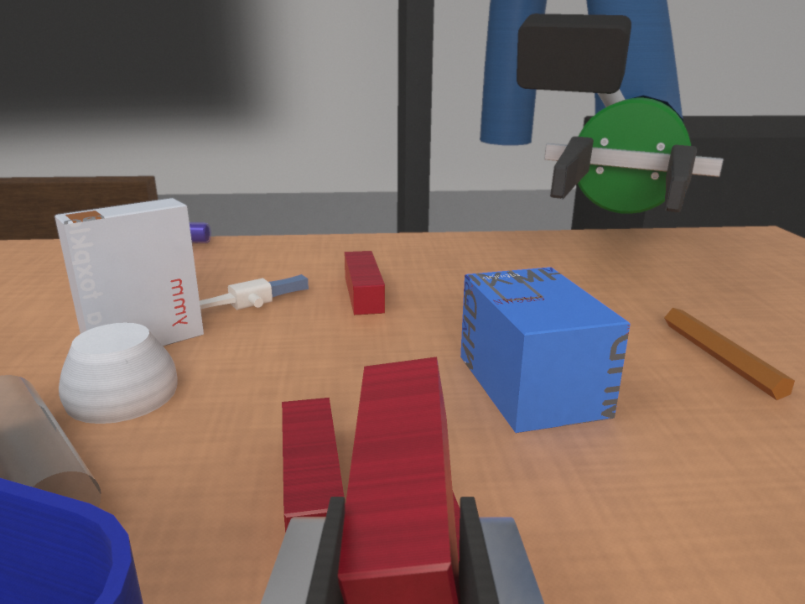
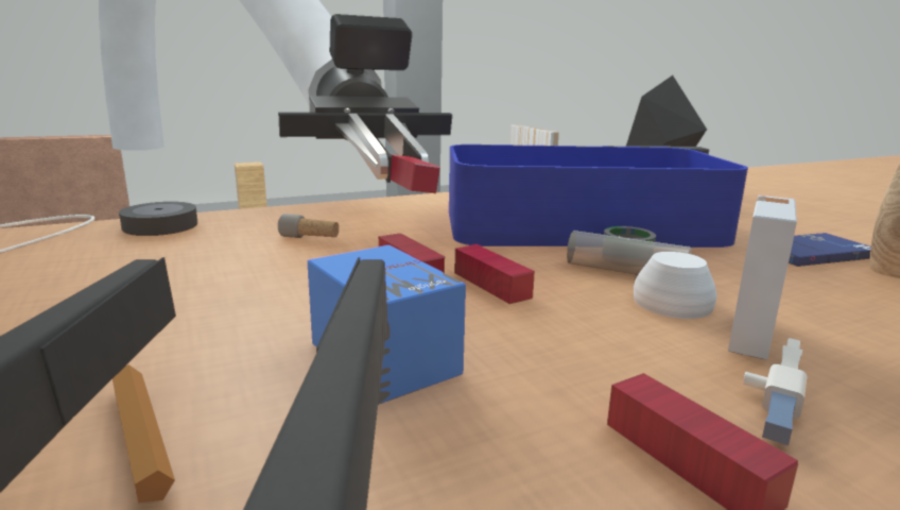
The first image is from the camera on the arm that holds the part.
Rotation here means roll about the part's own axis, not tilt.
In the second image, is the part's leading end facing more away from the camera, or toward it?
Toward

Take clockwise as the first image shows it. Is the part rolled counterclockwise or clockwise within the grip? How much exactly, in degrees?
9° counterclockwise

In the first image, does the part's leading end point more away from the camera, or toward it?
Away

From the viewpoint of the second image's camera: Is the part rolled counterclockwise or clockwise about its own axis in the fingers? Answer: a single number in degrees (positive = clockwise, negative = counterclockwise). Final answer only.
9
